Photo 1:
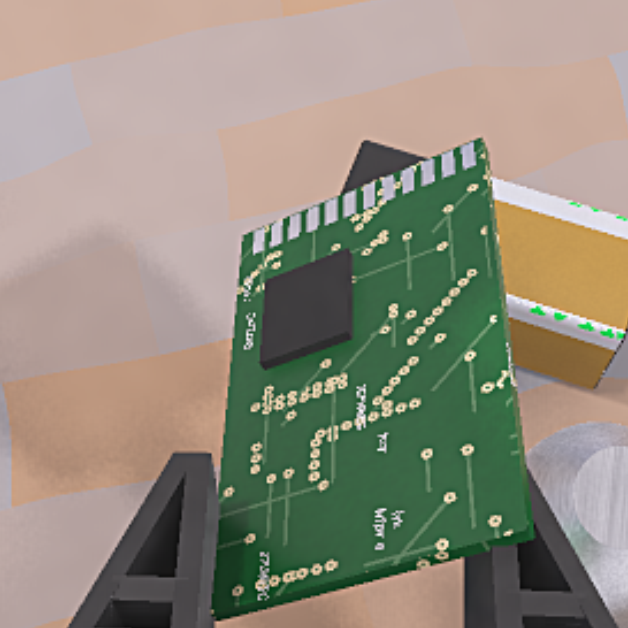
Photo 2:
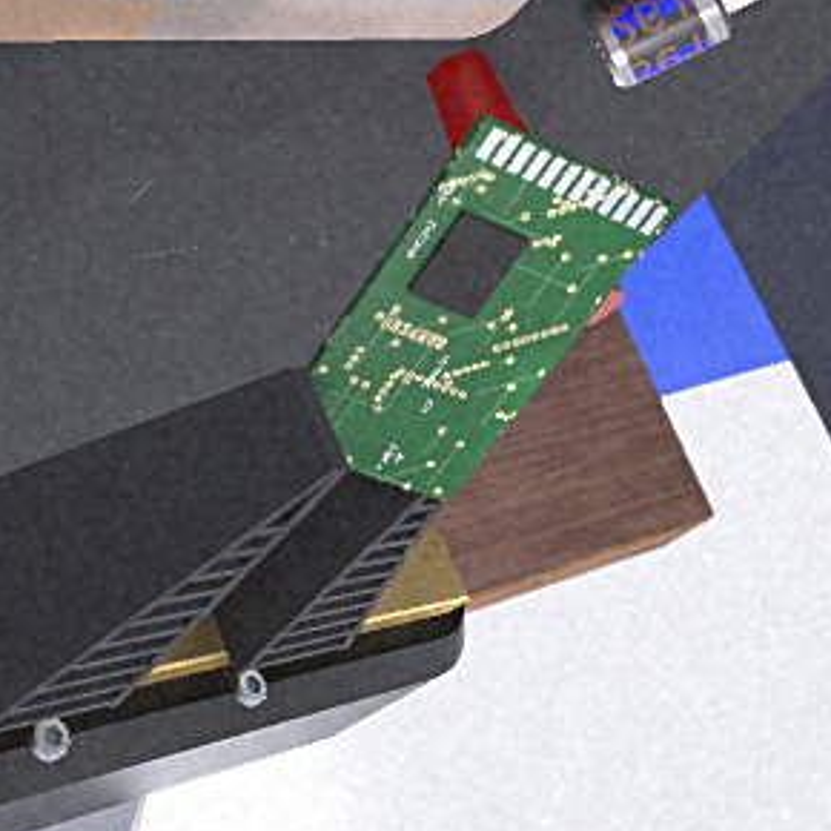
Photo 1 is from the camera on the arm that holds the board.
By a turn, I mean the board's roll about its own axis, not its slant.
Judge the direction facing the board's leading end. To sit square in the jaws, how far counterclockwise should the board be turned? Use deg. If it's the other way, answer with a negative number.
28

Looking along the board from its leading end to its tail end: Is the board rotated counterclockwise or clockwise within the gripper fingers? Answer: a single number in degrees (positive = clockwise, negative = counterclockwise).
28

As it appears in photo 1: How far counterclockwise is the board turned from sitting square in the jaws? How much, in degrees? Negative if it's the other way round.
28
